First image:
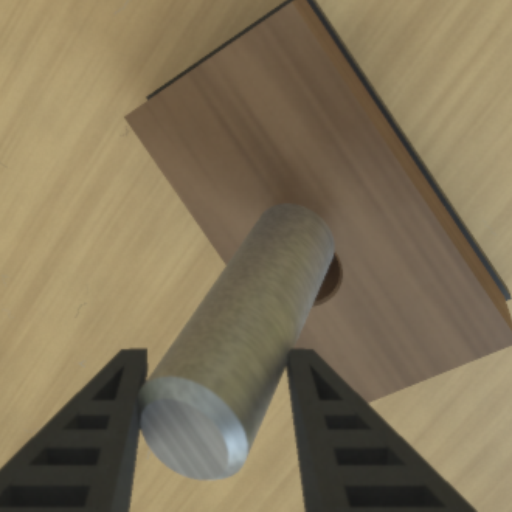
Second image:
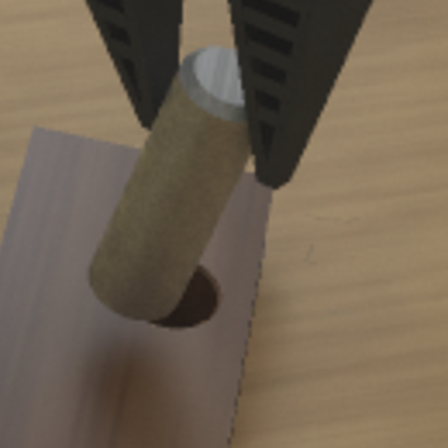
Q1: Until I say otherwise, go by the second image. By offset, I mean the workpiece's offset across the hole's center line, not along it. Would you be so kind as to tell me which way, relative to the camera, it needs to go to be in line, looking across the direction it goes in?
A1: Away from the camera
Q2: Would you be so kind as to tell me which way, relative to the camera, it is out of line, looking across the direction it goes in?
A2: Toward the camera
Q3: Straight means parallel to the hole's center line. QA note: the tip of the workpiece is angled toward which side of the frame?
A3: Left
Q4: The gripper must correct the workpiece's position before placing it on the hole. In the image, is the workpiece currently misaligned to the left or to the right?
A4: To the left
